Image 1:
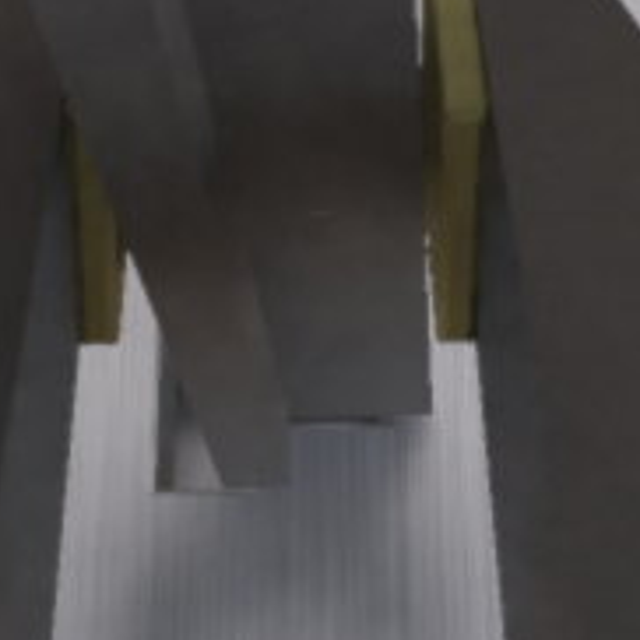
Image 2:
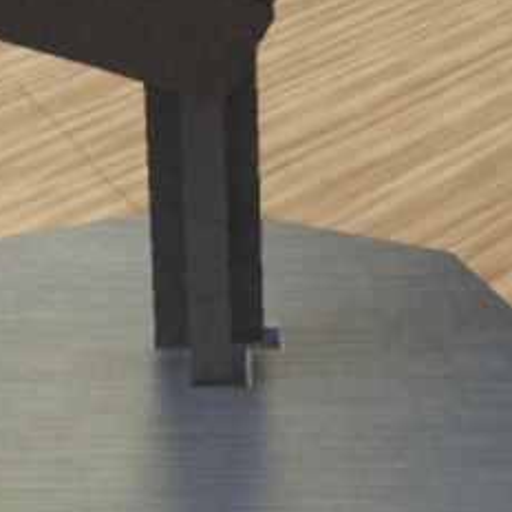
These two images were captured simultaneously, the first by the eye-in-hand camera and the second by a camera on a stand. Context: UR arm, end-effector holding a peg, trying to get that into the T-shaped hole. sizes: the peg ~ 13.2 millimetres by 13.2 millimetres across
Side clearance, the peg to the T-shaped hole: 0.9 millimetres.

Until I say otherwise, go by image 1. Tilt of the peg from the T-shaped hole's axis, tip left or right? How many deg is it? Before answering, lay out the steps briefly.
Tip at x=327, y=377
50 mm back along its center line: x=272, y=81
If it were straight, that would be at x=346, y=38
The difference has a component of 73.1 px left
At about 22.25 px/mm, that's 73.1 / 22.25 = 3.3 mm
Its back end leans asin(3.3 / 50) = 4° that way, so its tip points right
Answer: 4 degrees right
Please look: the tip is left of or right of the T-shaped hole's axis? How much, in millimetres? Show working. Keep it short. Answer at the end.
Tip at x=327, y=377, T-shaped hole at x=275, y=367
Gap along the axis ≈ 1.9 mm
Pushed straight in, it lands at x=327, y=386
Its miss has a component of 51.8 px right
Scale that way ≈ 15.53 px/mm
Offset = 51.8 / 15.53 = 3.3 mm
Answer: 3.3 mm right
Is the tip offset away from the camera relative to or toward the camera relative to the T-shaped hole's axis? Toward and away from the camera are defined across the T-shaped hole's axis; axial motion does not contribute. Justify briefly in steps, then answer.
Image 1: tip at x=327, y=377, T-shaped hole at x=275, y=367
Image 2: tip at x=210, y=353, T-shaped hole at x=219, y=353
Let g be the gap along the axis, d the offset away from image 1's camera, and s the offset to the right in image 1
s ≈ 3.3 mm
In image 1 it looks -0.6 mm out along the axis: 0.29 g + 0.96 d - 0.04 s = -0.6
In image 2 it looks 0.0 mm out along the axis: 0.87 g - 0.49 s = 0.0
Solving: g = 1.9 mm, d = -1.0 mm
Answer: Toward
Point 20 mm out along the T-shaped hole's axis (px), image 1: x=275, y=259
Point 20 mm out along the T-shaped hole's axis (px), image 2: x=221, y=206
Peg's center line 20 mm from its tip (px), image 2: x=204, y=199
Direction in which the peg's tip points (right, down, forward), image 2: [0.01, 0.92, 0.38]
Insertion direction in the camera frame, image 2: [-0.04, 0.90, 0.44]
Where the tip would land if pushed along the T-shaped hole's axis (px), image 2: x=210, y=367
